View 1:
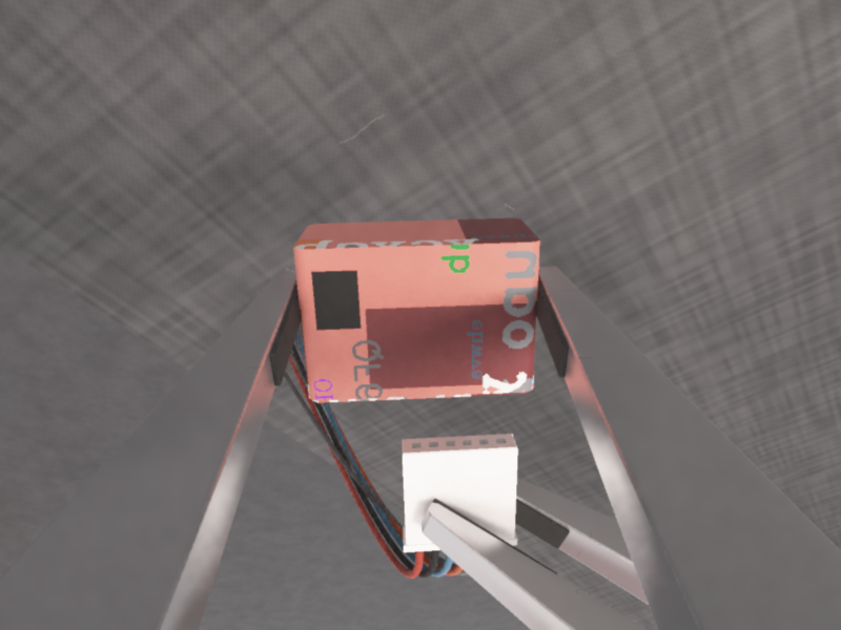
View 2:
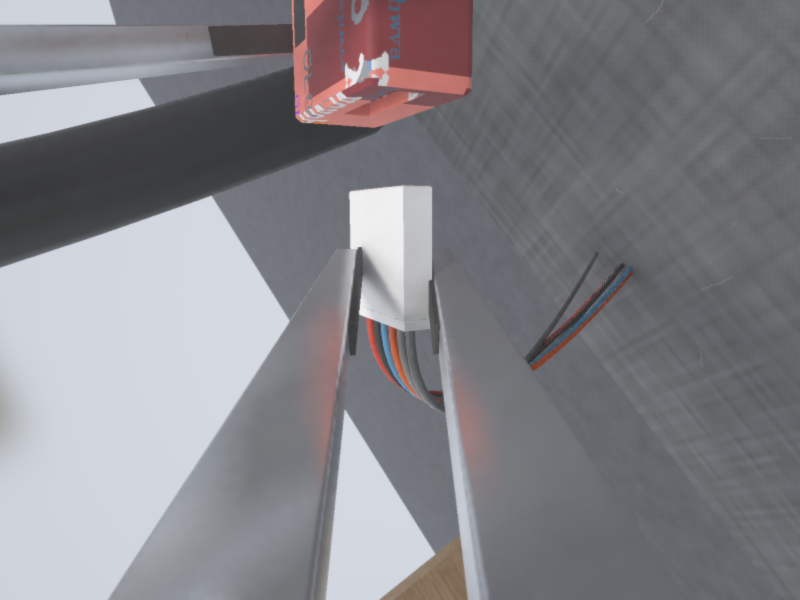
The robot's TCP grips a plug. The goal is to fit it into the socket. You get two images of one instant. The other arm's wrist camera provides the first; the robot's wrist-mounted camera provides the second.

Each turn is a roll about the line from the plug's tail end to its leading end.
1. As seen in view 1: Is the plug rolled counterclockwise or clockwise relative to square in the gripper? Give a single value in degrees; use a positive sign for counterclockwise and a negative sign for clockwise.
26

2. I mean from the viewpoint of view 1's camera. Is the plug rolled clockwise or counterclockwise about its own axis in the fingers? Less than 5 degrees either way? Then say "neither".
counterclockwise

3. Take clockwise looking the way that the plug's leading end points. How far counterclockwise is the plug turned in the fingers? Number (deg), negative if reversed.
-26

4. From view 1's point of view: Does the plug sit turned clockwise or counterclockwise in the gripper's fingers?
counterclockwise
